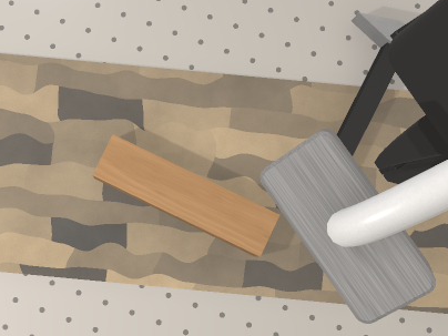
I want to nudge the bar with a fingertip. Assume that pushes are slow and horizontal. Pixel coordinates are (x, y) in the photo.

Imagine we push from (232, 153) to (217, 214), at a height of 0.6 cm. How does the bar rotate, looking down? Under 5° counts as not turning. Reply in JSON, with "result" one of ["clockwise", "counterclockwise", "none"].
{"result": "clockwise"}
